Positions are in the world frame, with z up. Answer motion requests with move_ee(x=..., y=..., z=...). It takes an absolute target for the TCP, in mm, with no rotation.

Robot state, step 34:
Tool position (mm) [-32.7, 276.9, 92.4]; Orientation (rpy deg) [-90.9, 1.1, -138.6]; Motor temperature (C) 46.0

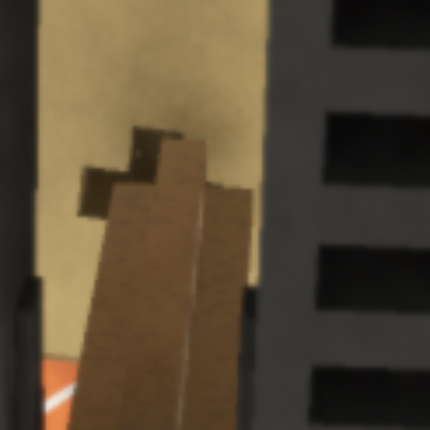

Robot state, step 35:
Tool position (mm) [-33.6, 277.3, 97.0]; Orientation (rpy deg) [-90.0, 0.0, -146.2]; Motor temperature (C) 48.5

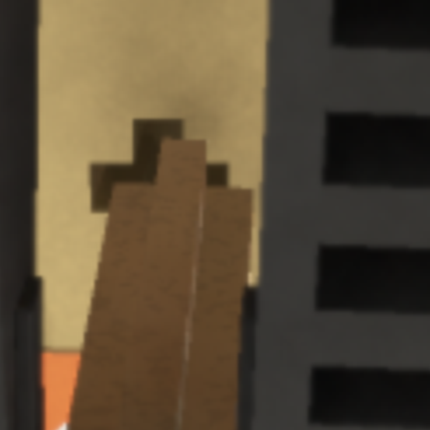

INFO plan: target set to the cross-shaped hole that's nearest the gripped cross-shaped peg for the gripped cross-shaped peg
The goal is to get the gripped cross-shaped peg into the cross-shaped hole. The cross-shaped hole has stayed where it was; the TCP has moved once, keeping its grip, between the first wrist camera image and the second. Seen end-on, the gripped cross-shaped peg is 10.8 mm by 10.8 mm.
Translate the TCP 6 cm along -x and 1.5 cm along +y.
move_ee(x=-93.6, y=292.3, z=97.0)
